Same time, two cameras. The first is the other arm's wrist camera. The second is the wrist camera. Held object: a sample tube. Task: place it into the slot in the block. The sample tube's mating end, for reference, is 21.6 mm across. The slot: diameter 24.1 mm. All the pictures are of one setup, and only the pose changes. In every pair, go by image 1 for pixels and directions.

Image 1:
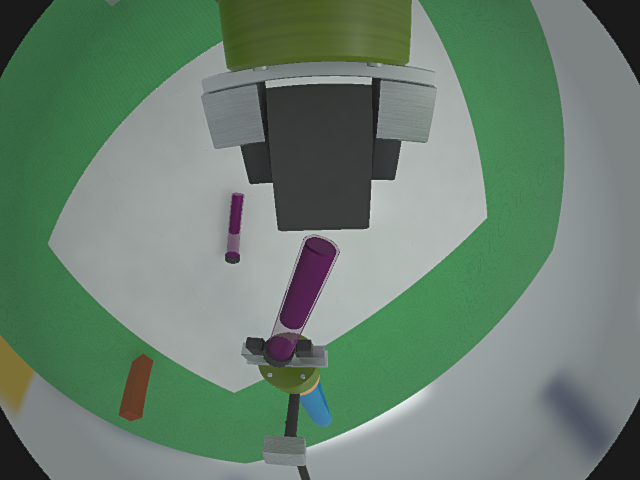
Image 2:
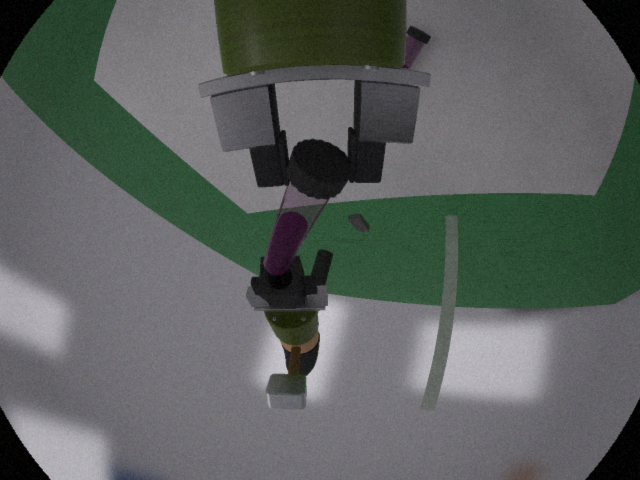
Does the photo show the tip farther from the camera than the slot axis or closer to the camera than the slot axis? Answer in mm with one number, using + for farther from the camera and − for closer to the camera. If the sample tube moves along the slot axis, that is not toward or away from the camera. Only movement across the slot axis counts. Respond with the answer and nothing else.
6.0

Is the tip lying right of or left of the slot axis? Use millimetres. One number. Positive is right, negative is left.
-0.1
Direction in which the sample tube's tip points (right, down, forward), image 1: [0.32, -0.82, -0.47]

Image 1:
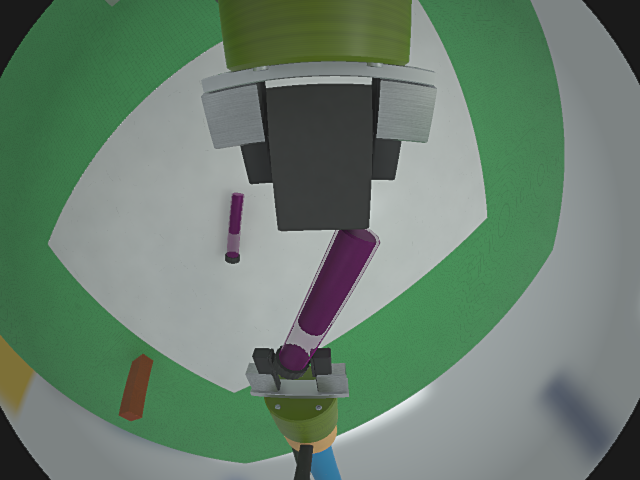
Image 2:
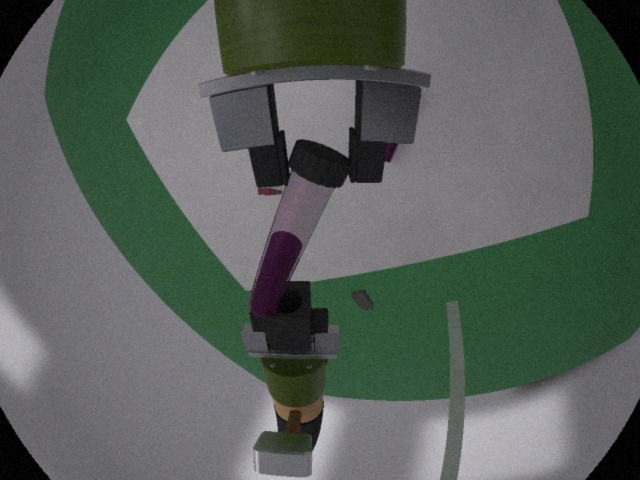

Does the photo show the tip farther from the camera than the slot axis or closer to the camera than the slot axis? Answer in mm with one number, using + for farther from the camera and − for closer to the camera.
-8.2

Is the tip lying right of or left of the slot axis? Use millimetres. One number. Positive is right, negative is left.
18.6
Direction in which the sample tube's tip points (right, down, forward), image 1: [0.35, -0.83, -0.43]

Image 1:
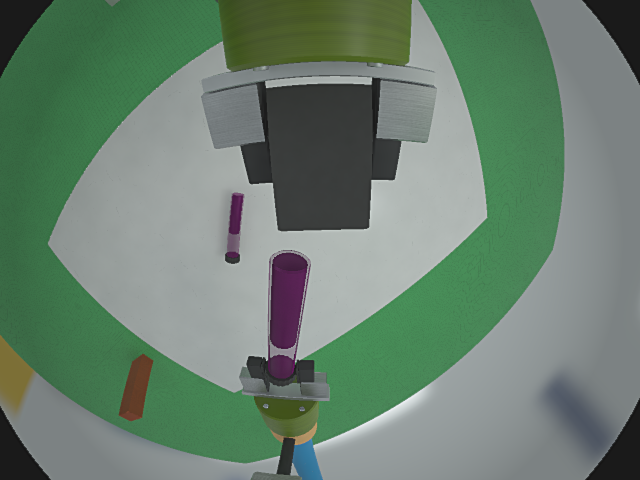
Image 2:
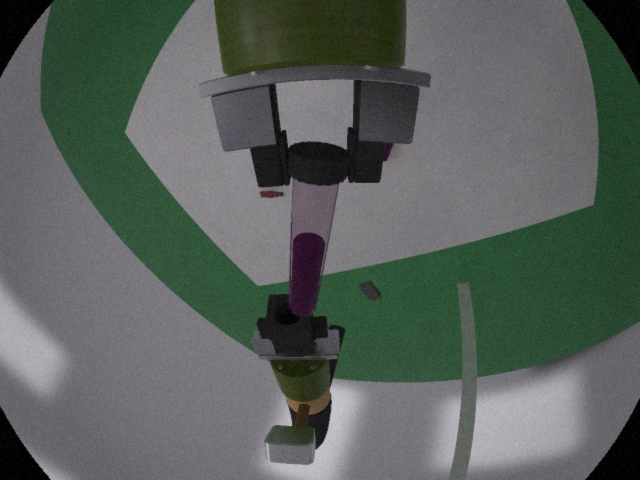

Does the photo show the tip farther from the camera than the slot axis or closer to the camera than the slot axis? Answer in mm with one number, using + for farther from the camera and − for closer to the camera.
-4.7

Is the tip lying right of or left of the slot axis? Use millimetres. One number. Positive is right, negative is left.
-16.9
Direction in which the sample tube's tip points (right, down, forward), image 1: [0.15, -0.87, -0.46]

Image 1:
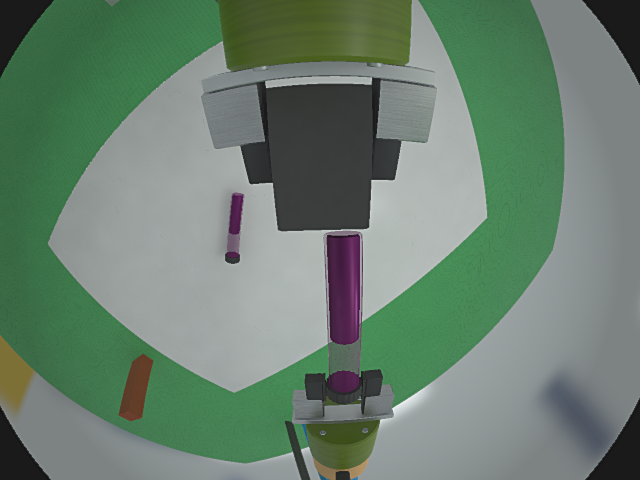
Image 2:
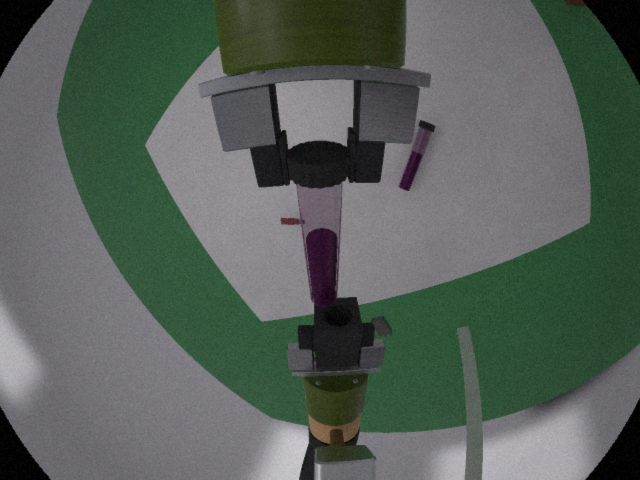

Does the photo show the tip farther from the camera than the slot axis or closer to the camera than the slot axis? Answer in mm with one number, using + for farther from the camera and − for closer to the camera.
8.6

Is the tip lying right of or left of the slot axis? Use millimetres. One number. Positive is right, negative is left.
11.1
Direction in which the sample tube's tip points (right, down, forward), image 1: [-0.05, -0.98, -0.17]

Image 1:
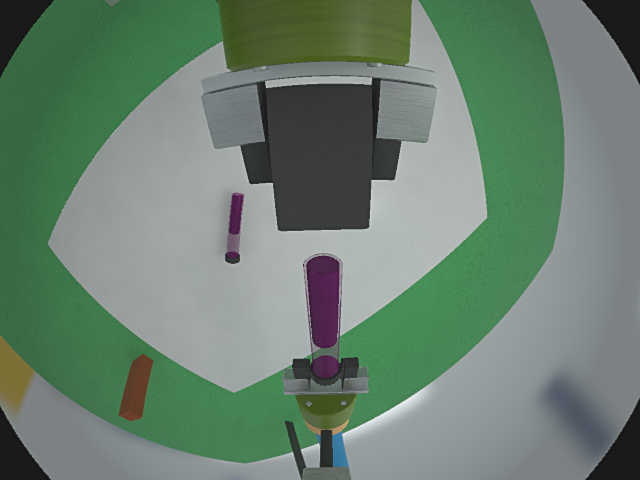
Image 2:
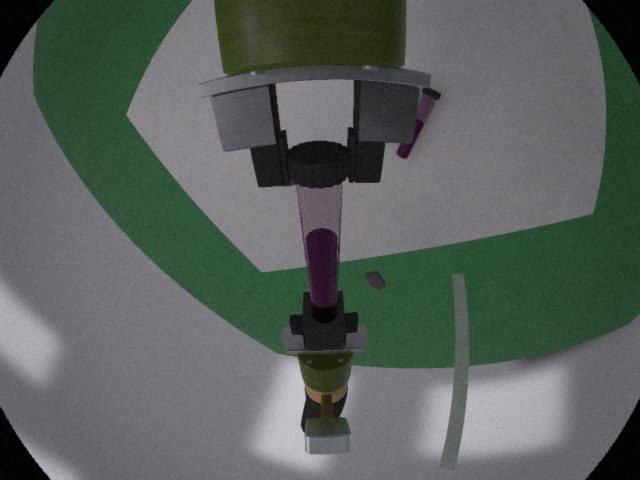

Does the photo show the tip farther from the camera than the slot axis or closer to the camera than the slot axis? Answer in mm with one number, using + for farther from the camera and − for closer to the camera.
0.0

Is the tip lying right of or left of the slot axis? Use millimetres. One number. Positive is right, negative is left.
0.0
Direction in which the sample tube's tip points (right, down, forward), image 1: [-0.03, -0.89, -0.46]
